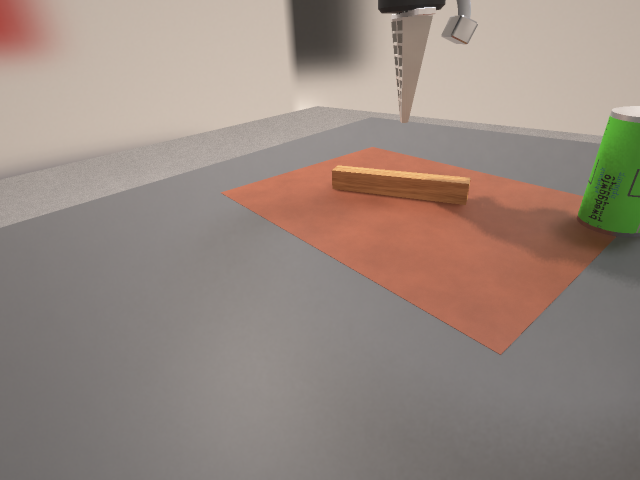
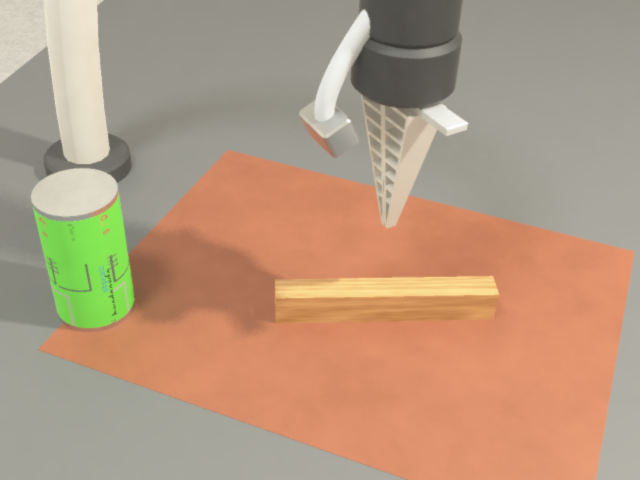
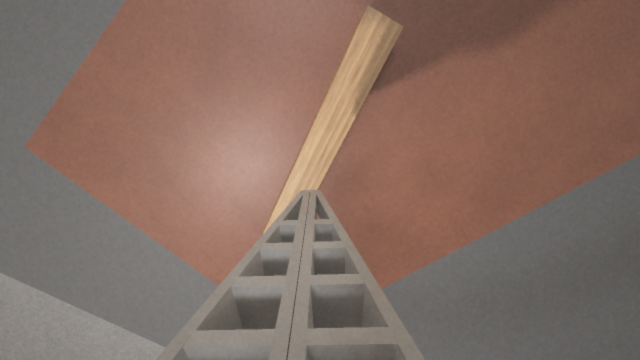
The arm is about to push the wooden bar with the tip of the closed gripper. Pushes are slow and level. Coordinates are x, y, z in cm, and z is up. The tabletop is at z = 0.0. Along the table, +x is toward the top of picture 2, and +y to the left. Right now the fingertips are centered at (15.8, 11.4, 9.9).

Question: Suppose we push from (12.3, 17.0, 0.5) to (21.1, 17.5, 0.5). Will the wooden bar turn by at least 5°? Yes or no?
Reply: Yes
